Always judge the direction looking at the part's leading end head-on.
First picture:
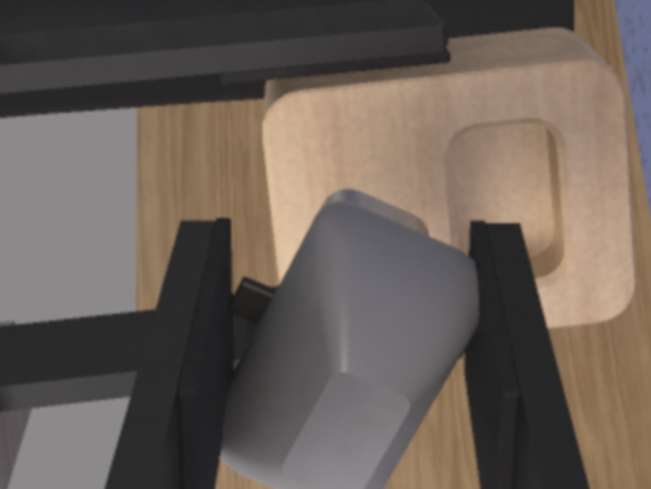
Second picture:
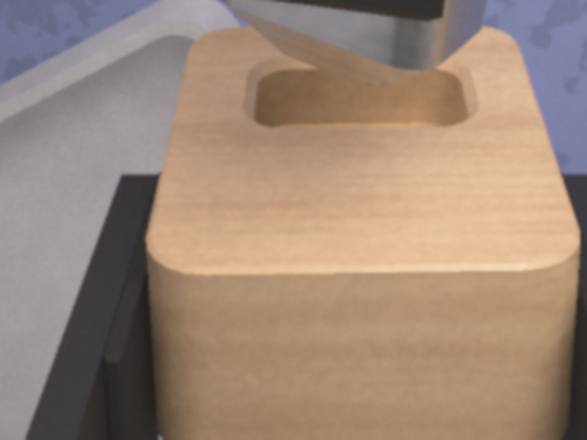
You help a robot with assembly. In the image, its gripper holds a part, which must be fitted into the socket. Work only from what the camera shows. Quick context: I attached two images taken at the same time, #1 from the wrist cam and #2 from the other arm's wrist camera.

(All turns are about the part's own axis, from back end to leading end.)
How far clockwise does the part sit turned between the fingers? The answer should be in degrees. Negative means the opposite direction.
-25
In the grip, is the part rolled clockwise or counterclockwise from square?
counterclockwise
